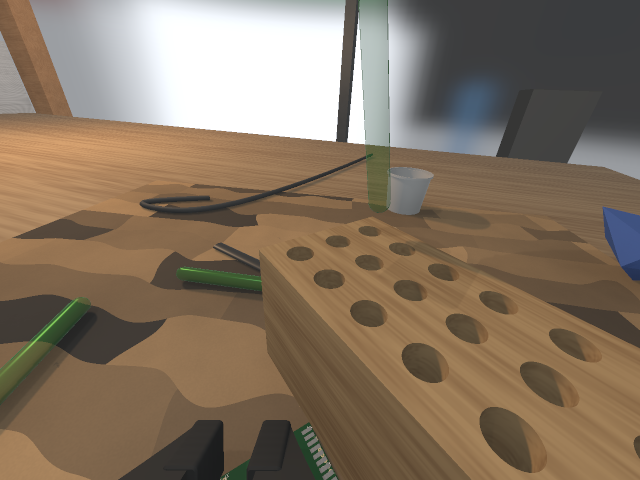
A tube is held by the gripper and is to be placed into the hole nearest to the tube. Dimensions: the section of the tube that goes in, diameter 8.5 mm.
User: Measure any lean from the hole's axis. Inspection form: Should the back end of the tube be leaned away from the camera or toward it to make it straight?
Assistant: The back end should be leaned 2° toward the camera.

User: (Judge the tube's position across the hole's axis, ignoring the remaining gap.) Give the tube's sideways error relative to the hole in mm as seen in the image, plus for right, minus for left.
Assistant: +2.7 mm

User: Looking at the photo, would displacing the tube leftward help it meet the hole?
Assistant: Yes

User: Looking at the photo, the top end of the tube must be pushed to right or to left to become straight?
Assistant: right
